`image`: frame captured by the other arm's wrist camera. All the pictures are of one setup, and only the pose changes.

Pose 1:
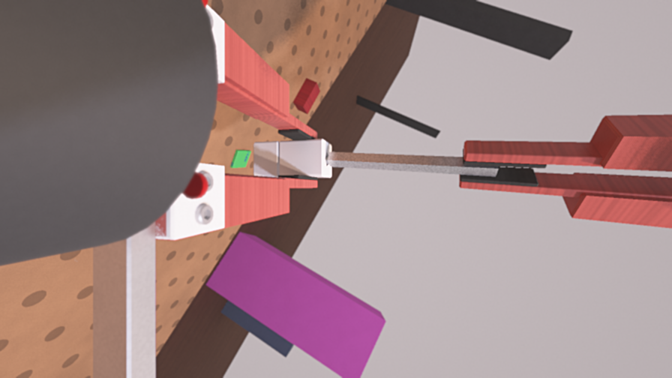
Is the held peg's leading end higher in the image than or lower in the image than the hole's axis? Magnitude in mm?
higher, 0.2 mm
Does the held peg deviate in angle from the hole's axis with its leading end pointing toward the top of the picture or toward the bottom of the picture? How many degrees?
up, 3.9°
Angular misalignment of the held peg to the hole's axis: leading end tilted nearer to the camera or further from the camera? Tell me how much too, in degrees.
further, 9.1°

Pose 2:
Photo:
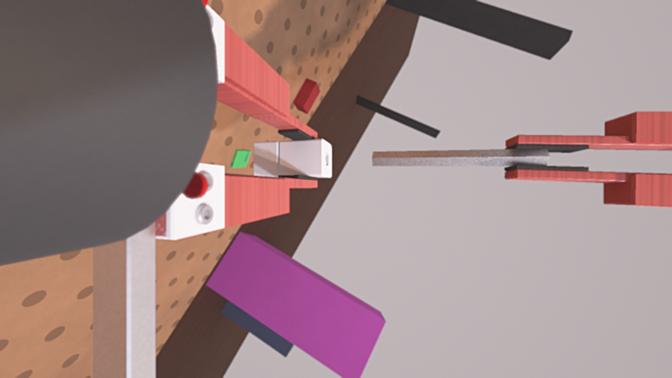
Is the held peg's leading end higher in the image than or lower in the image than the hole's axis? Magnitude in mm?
lower, 0.6 mm
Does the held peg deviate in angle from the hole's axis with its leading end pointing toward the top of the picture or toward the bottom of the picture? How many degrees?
up, 0.9°
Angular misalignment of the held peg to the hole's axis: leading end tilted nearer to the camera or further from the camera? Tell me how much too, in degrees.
further, 5.3°

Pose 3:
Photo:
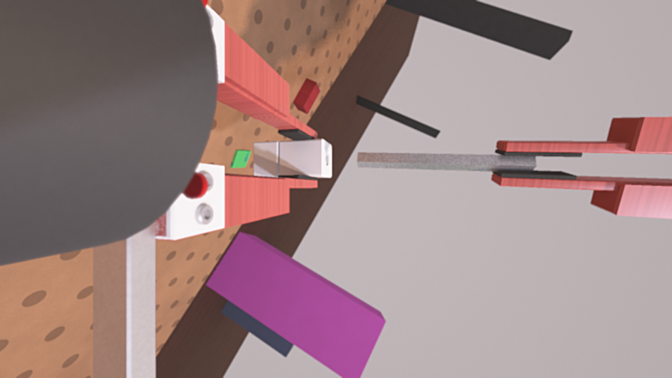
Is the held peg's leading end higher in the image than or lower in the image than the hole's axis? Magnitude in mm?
lower, 0.4 mm
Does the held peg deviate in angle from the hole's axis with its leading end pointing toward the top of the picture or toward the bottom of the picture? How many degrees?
up, 2.7°

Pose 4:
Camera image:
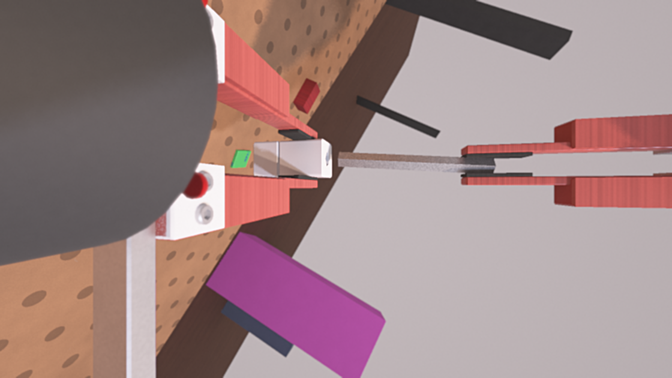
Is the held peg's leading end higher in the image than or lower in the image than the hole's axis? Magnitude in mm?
lower, 0.3 mm
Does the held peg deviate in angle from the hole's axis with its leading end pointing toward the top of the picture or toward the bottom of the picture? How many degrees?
up, 4.0°
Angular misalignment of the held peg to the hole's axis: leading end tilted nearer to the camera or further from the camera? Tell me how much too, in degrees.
nearer, 2.4°
